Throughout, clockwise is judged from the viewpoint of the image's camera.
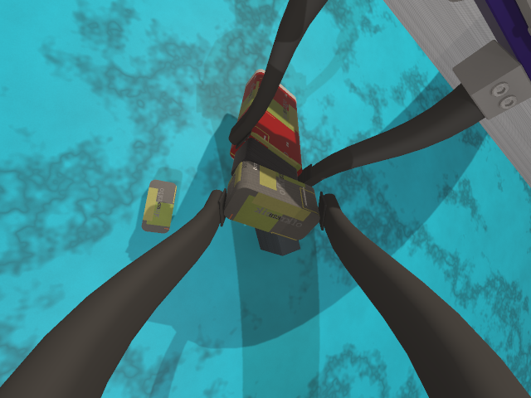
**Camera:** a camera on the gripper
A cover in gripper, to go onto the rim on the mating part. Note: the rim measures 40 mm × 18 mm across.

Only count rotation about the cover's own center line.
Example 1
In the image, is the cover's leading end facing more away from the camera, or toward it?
Away
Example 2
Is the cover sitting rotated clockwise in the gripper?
Yes
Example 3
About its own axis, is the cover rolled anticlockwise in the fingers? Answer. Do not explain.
No
